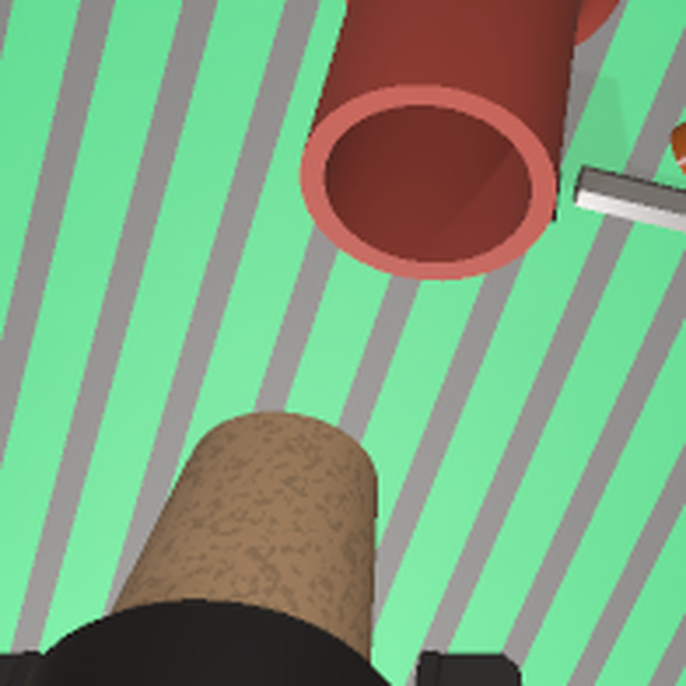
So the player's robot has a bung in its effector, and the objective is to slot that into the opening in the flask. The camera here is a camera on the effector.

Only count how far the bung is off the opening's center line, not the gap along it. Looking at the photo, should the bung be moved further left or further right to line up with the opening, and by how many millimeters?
Further right, 6.1 mm
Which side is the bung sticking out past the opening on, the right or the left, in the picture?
left
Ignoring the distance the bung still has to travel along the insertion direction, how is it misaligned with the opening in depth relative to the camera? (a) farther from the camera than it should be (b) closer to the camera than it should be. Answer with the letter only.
b
